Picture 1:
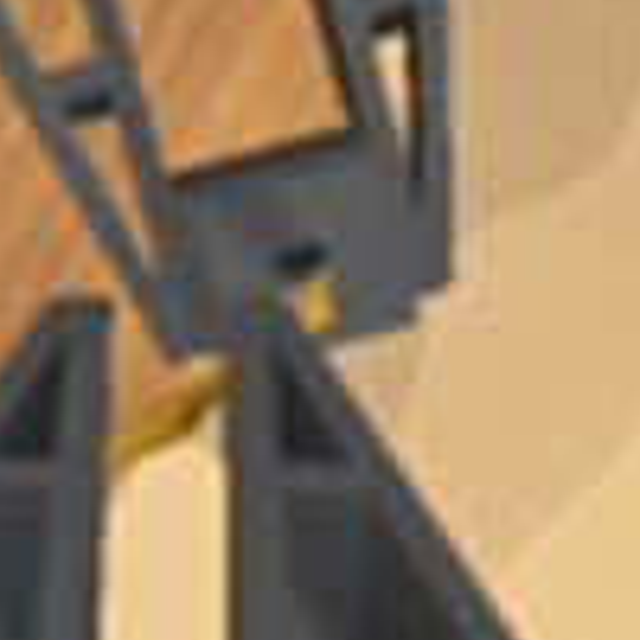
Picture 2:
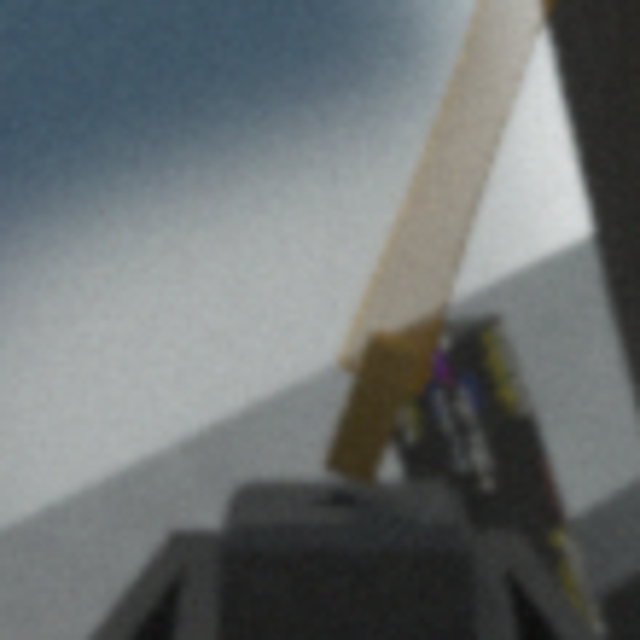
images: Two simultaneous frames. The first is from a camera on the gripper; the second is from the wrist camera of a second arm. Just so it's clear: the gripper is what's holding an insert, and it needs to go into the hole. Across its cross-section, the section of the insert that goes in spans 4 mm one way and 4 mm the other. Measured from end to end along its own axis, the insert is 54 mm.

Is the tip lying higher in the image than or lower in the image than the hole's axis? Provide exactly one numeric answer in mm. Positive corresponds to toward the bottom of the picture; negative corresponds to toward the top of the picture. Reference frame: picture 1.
2
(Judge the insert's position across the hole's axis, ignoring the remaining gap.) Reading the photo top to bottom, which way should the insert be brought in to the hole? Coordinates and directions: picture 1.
Toward the top
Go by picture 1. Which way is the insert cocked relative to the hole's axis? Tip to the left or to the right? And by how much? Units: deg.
20° right
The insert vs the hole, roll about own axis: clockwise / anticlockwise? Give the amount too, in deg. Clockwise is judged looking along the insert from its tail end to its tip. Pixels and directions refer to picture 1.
Can't tell exactly from this view: probably between 11° clockwise and 21° anticlockwise. A closer look or another angle would help.
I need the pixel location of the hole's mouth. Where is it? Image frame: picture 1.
[304, 273]
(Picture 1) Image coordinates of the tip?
[313, 300]
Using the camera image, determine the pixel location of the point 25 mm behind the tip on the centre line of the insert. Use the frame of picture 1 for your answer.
[242, 357]
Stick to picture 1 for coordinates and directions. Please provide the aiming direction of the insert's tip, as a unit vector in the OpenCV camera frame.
[0.26, -0.24, 0.93]
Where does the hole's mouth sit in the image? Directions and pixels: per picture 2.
[344, 498]
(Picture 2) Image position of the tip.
[344, 470]
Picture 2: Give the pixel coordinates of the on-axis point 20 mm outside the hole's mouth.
[344, 222]
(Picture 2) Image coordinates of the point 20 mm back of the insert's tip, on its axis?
[437, 214]
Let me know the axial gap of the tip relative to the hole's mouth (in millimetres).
2
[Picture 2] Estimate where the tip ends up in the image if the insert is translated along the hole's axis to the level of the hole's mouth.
[344, 491]
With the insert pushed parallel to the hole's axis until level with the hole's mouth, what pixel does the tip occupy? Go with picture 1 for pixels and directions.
[310, 297]
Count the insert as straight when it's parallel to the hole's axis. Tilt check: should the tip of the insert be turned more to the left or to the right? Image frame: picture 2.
right
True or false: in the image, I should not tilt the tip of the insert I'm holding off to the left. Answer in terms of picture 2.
True
